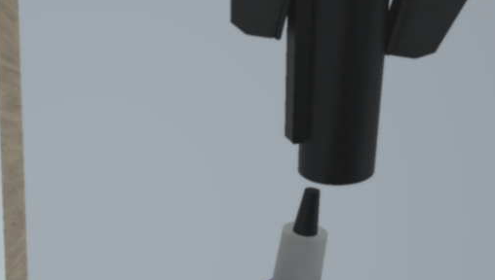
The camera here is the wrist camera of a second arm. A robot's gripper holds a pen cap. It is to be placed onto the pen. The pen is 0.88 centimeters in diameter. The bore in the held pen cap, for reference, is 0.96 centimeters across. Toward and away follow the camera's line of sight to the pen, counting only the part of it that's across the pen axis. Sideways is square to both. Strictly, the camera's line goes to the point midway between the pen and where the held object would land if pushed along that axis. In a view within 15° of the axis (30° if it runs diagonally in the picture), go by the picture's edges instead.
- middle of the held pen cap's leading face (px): (335, 171)
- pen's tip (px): (312, 190)
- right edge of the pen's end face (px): (320, 191)
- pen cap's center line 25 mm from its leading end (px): (343, 26)
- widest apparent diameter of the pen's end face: 16 px
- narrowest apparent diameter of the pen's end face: 6 px
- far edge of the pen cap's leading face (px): (337, 157)
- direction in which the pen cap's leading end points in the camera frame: [0.11, 0.88, 0.45]
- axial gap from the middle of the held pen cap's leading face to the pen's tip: 2.9 mm
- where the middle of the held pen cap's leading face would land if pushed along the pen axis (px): (332, 186)
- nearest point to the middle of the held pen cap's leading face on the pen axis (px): (315, 175)

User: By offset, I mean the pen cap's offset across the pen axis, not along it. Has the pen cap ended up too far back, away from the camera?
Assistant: Yes

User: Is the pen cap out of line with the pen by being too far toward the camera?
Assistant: No

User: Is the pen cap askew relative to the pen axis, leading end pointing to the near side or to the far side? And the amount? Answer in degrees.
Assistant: far side, 3°

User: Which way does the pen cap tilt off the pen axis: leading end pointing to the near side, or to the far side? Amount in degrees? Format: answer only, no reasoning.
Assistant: far side, 3°

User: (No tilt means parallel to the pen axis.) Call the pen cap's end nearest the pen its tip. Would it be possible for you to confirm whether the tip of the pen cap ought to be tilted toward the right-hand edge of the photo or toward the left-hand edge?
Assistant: It ought to be tilted toward the left-hand edge.

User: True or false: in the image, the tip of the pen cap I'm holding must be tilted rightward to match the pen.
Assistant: False

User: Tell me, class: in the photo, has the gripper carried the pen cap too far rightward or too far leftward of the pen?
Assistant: It has carried it too far rightward.

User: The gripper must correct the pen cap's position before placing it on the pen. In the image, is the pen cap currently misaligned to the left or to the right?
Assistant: To the right
